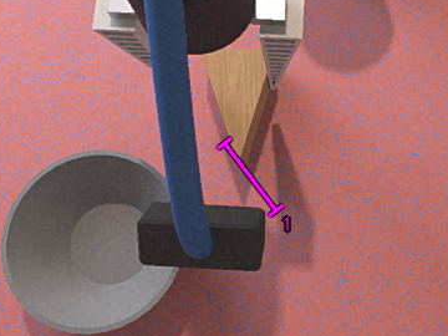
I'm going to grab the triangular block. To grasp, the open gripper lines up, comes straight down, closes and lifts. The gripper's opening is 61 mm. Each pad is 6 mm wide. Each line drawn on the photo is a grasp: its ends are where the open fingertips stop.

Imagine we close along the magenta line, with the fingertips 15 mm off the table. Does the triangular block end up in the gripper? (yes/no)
no
